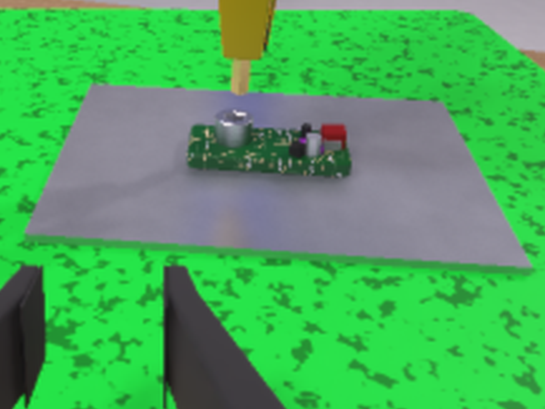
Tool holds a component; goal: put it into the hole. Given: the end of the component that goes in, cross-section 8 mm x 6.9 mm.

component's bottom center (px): [239, 90]
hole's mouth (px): [234, 116]
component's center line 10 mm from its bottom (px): [241, 70]
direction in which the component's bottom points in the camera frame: [0.00, 0.74, 0.67]
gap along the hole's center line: 11 mm
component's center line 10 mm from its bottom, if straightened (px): [241, 67]
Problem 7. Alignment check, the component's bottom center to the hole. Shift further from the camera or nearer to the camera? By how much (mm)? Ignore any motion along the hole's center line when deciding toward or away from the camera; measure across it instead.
Unclear from this view: probably between 8 mm nearer and 3 mm further. I'd look again from closer, or from another side.
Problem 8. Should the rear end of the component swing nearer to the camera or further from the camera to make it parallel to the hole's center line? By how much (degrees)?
Hard to tell from this view: probably between 9° nearer and 25° further. A closer look or another angle would help.
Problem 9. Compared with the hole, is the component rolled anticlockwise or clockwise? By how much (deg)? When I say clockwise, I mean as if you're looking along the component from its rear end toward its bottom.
Can't tell exactly from this view: probably between 29° clockwise and 32° anticlockwise. A closer look or another angle would help.
